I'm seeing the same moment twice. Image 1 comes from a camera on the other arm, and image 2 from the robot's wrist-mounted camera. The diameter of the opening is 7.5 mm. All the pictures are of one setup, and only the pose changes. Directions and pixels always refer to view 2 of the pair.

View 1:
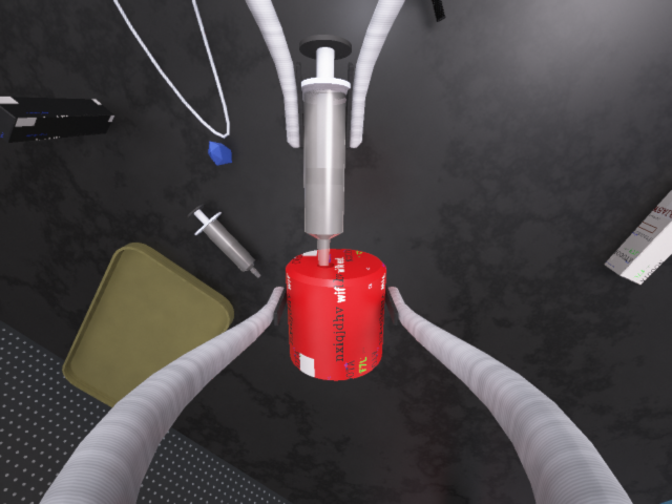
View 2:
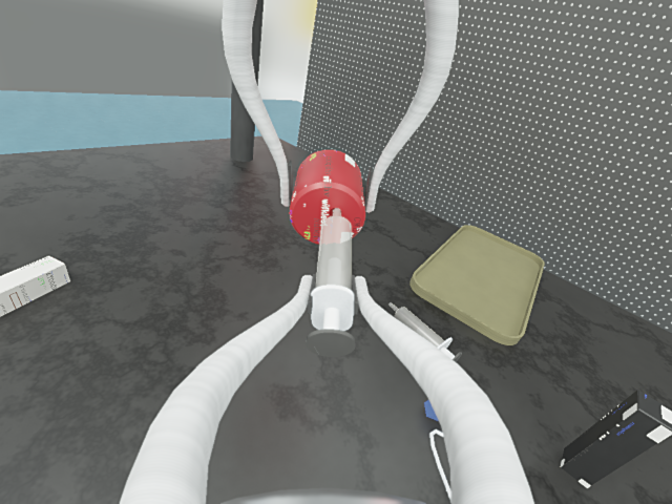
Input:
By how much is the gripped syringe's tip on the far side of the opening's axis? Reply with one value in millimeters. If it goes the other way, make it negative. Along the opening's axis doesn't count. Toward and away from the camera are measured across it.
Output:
-2.1
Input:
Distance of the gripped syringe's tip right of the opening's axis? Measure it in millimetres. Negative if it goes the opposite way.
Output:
+1.0
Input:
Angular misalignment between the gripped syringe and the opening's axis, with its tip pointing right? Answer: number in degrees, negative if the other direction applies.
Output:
+1
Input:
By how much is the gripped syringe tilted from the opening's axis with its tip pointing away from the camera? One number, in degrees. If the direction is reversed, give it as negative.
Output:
-5

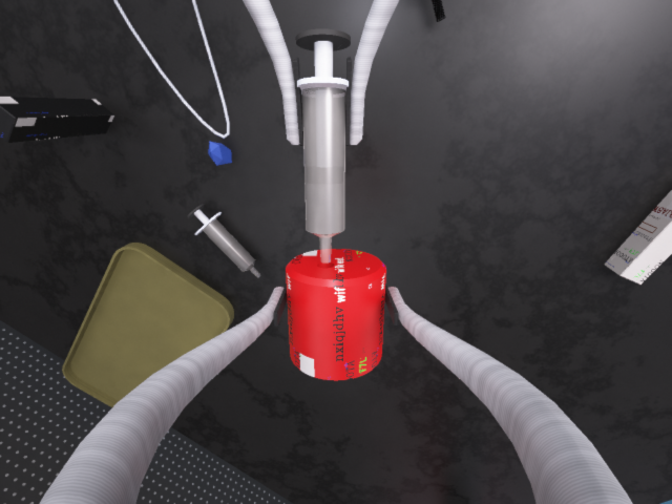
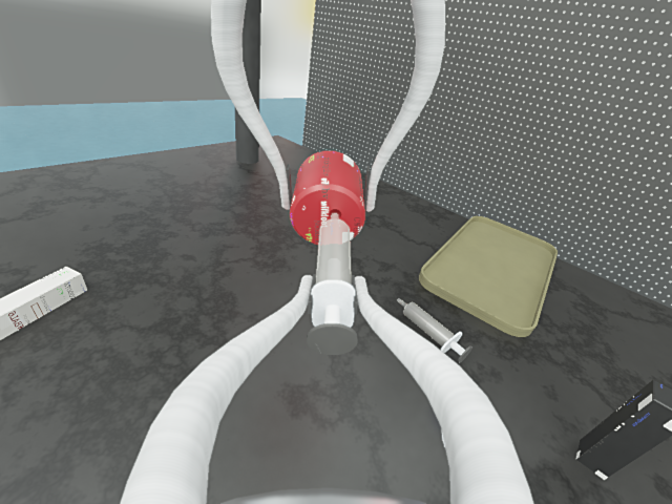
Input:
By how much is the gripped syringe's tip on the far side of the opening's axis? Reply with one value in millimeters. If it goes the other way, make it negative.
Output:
0.0
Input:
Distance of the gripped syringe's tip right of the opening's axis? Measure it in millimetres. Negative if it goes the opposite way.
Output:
0.0
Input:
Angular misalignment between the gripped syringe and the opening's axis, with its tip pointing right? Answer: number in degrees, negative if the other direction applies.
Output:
0
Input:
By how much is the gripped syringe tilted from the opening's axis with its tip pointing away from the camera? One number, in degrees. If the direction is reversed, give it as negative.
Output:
0

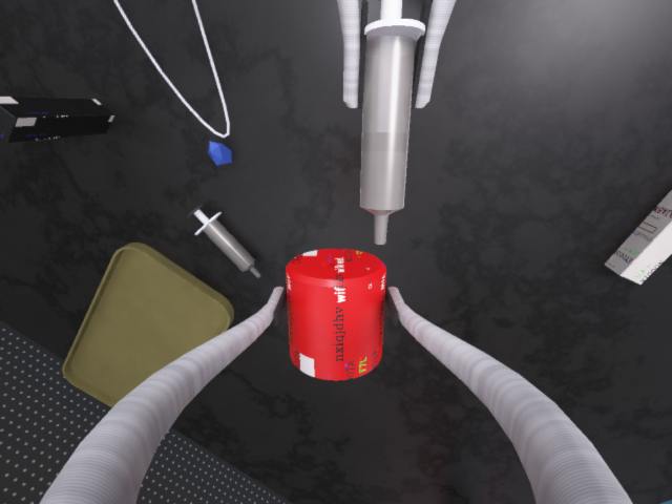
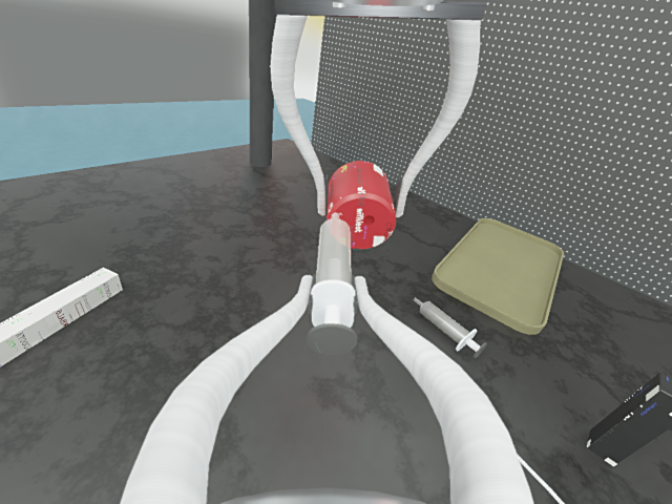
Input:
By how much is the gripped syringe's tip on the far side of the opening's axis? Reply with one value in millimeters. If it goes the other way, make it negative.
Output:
-14.0
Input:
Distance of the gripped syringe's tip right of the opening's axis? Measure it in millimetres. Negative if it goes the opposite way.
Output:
-19.8
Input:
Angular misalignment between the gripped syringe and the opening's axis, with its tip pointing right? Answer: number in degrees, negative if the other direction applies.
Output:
0
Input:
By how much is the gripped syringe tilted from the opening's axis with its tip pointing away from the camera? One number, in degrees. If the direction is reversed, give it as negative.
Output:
0

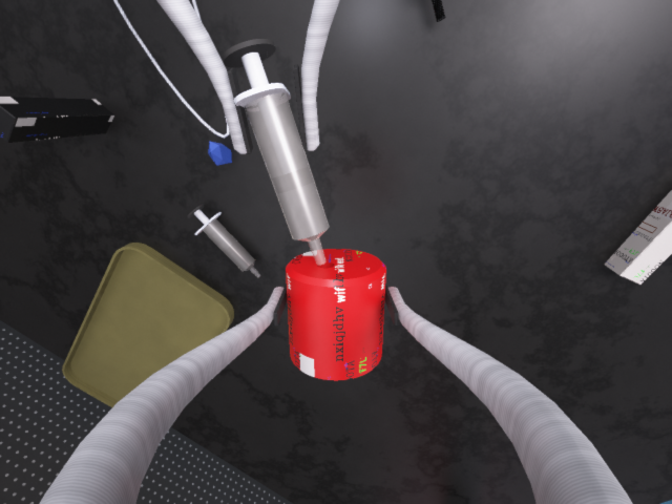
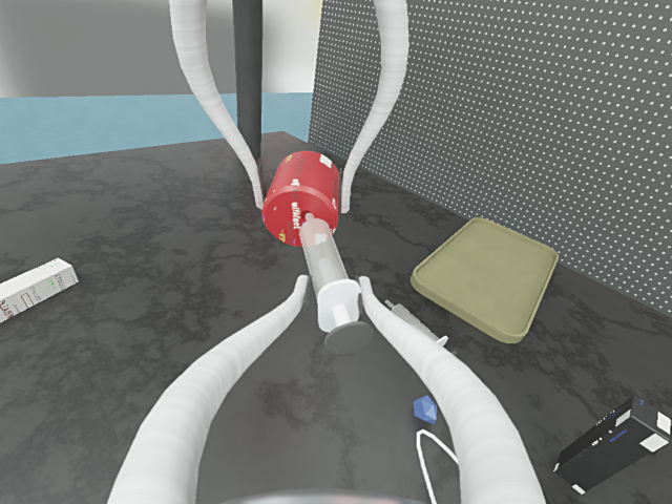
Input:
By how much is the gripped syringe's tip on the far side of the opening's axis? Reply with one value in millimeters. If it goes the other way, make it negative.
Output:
-1.3
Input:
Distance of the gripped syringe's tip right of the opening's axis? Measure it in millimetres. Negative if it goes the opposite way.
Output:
+1.5
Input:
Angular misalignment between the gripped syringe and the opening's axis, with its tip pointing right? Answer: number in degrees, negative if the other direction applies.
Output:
-17

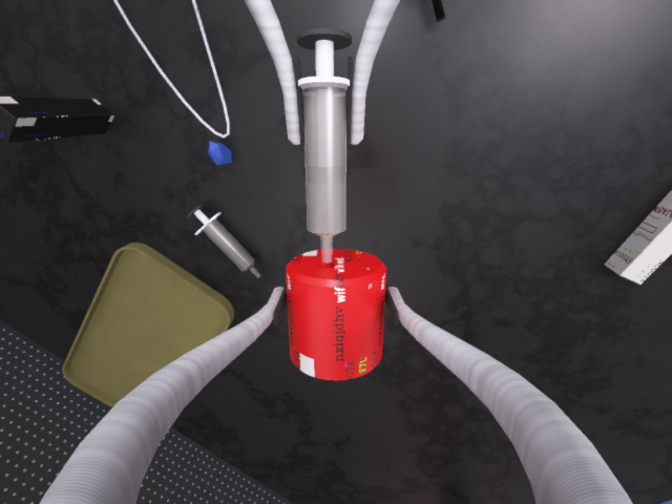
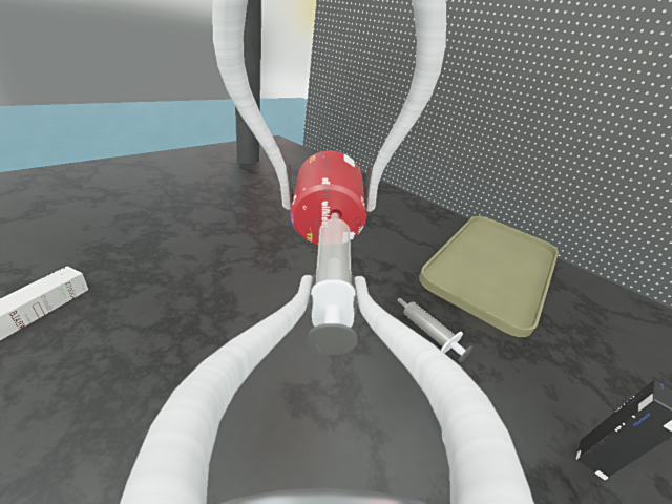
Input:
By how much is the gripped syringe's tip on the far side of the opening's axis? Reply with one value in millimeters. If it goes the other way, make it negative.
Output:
-0.1
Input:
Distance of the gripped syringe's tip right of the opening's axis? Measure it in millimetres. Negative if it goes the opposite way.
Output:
-0.5
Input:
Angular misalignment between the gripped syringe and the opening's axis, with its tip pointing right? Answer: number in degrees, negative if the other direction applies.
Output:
0
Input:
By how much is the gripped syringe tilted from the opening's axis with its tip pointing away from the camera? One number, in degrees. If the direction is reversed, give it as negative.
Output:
0

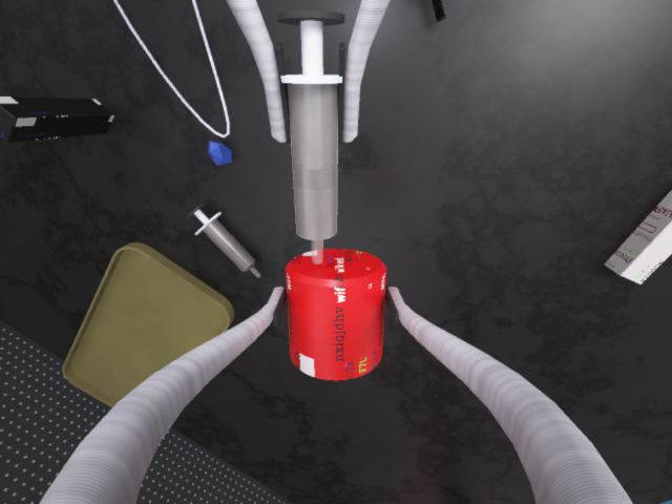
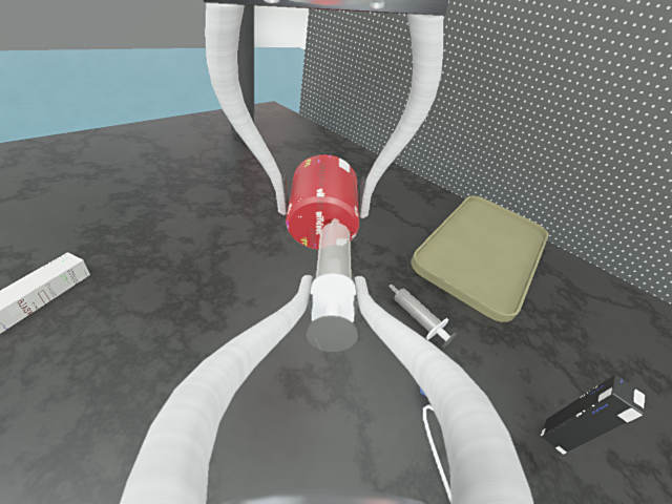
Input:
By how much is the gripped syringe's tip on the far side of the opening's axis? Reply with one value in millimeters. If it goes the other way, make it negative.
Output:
-4.0
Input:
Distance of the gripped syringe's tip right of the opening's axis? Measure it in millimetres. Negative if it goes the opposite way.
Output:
+3.3
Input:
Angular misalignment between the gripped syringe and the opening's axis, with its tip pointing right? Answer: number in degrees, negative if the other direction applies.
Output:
0
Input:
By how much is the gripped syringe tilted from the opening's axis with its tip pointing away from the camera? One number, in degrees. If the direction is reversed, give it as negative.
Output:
+12
